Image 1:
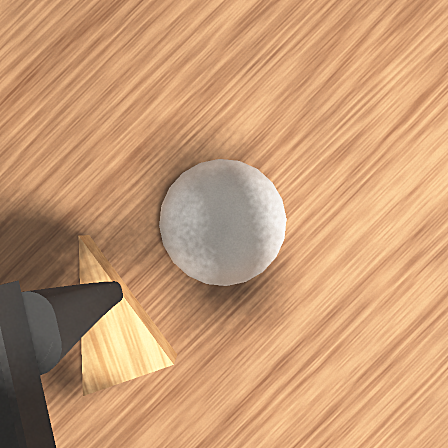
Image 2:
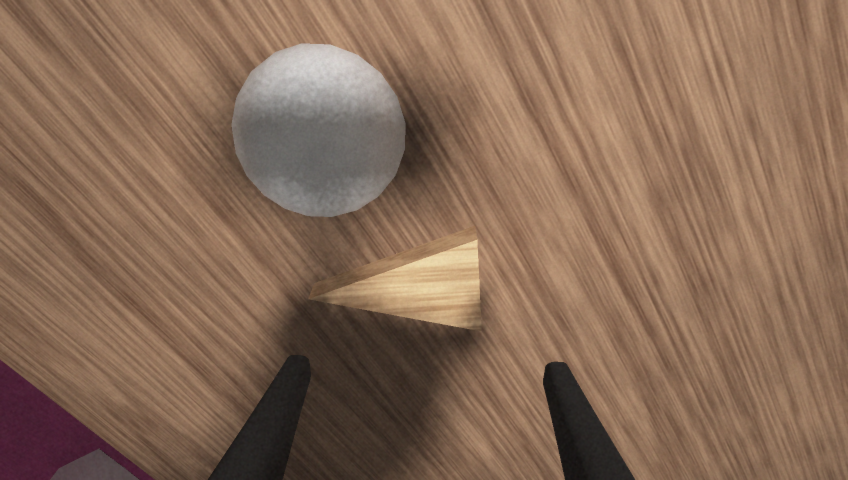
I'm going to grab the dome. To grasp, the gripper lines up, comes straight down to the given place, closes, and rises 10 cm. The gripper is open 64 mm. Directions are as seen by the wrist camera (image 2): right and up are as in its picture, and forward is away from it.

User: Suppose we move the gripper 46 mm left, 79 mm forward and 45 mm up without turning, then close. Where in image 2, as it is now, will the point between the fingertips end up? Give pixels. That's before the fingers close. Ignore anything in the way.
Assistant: (319, 217)

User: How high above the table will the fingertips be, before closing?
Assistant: 17 mm

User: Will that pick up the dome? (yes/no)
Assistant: no

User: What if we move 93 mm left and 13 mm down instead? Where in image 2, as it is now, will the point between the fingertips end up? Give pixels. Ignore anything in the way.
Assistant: (88, 417)

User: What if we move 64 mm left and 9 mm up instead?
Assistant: (192, 339)

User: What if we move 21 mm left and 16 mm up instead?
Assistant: (351, 310)

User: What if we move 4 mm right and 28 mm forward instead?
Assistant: (439, 347)

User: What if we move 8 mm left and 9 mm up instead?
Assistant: (399, 339)

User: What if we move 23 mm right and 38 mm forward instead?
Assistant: (491, 341)

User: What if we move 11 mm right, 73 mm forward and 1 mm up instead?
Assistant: (452, 321)
